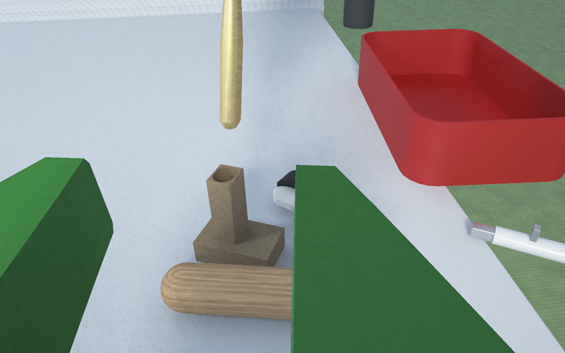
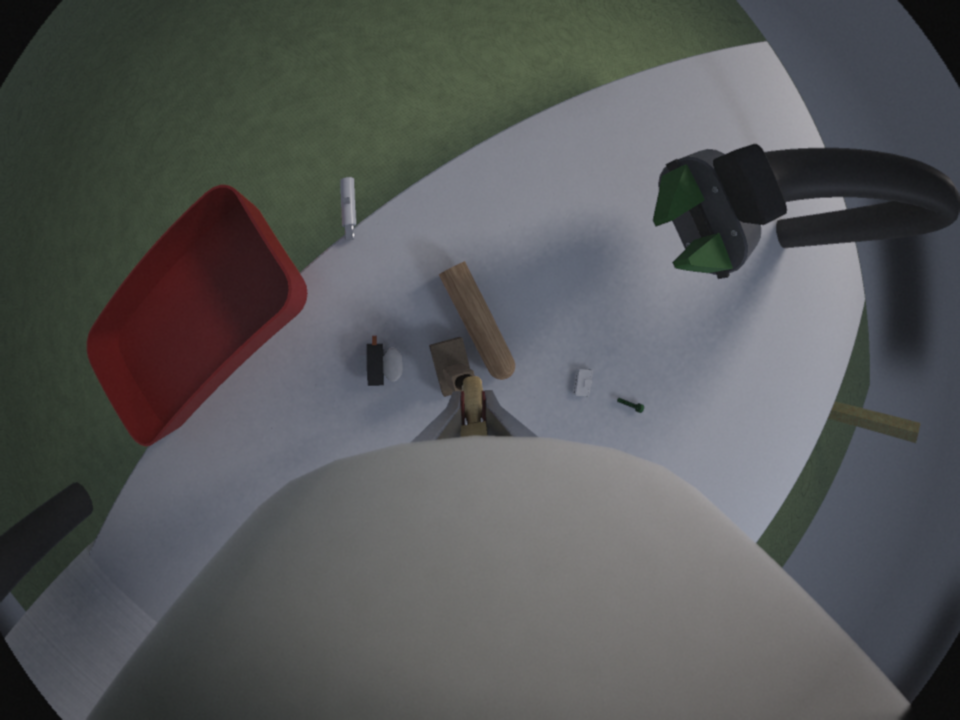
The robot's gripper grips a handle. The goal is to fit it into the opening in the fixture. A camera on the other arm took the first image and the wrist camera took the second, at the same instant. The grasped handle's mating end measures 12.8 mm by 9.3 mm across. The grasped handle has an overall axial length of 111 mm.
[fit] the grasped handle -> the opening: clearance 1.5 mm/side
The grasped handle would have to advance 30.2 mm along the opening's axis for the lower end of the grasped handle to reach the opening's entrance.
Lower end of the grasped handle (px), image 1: (230, 127)
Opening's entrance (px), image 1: (225, 174)
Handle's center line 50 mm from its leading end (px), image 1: (231, 23)
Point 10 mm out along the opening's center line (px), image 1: (223, 158)
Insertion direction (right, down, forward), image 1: [0.02, 0.83, 0.56]
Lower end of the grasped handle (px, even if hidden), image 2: (472, 381)
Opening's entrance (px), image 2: (464, 382)
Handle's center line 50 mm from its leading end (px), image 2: (473, 403)
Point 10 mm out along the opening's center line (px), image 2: (467, 384)
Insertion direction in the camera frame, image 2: [-0.26, -0.12, 0.96]
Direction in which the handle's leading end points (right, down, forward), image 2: [-0.03, -0.18, 0.98]
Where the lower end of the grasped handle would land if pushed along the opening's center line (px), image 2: (462, 374)
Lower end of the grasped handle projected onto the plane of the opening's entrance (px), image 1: (235, 176)

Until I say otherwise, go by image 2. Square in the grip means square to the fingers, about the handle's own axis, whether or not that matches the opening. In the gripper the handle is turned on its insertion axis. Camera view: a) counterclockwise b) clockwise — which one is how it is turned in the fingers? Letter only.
a

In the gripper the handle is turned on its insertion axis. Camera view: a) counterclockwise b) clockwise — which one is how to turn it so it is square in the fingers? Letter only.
b

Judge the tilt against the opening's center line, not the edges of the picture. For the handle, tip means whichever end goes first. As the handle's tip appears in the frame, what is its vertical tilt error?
Tip tilted up

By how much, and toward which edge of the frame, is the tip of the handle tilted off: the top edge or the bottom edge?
3° toward the top edge

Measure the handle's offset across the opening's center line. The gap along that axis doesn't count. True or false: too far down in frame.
False

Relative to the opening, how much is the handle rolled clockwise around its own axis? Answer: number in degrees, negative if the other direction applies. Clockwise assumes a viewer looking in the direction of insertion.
2

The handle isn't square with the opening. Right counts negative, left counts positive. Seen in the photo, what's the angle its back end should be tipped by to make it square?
-13°

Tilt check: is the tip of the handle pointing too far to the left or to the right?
right
